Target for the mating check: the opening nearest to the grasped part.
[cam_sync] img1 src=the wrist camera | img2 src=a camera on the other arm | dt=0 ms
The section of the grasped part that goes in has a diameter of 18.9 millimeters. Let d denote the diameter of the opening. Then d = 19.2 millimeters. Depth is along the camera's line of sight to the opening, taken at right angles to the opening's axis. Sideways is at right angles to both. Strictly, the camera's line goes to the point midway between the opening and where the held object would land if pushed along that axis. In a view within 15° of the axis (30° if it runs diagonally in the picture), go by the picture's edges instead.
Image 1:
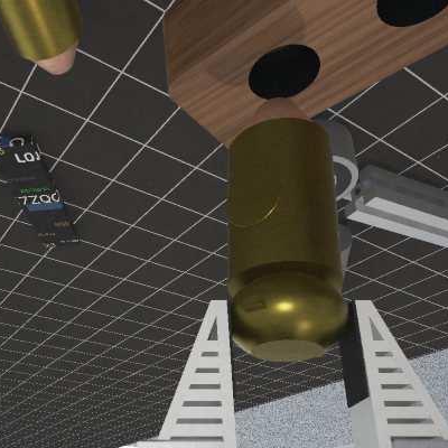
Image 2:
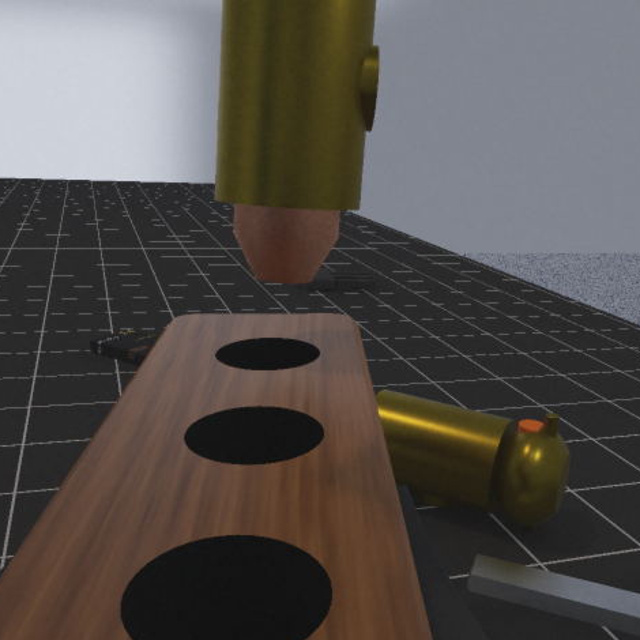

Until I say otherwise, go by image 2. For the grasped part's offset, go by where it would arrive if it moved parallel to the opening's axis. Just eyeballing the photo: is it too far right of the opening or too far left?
It's too far right.
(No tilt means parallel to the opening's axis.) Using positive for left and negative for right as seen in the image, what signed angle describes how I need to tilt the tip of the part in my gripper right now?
-4.2°
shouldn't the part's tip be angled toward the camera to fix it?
no
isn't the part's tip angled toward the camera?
yes
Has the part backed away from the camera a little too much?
Yes
